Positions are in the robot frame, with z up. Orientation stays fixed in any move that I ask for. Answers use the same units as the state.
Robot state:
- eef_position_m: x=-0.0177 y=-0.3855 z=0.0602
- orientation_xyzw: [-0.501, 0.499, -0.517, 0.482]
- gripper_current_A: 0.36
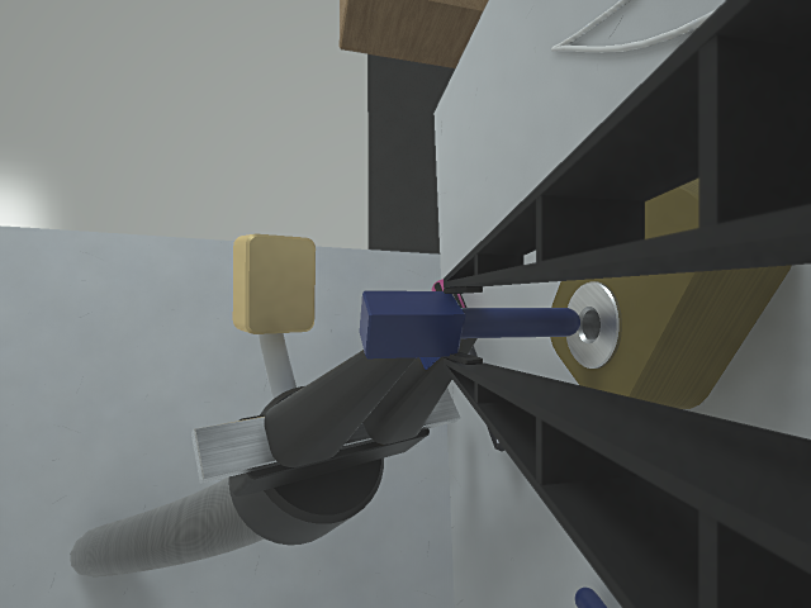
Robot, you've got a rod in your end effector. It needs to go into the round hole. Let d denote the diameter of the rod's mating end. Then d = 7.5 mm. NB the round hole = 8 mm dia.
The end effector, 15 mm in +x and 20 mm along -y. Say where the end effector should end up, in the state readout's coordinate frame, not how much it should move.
x=-0.0027 y=-0.4055 z=0.0602
